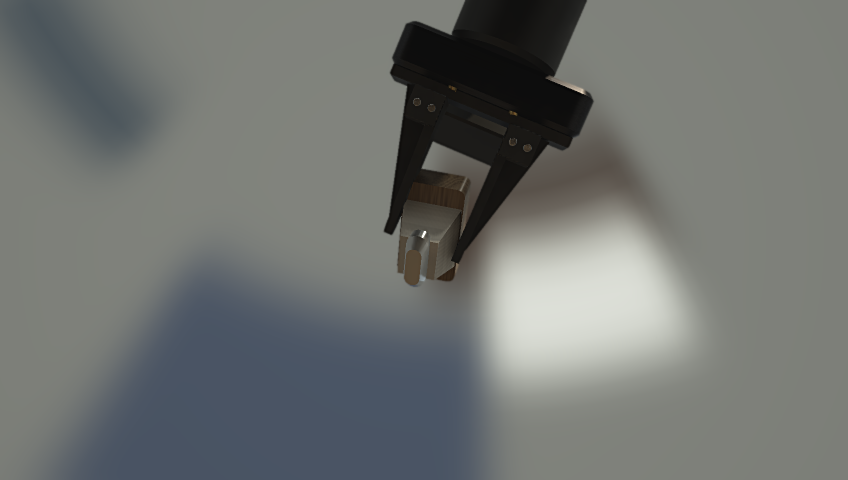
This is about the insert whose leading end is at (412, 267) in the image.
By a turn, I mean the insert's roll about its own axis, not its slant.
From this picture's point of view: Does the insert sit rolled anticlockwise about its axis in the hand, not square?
yes
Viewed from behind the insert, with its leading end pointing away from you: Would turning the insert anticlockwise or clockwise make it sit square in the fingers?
anticlockwise
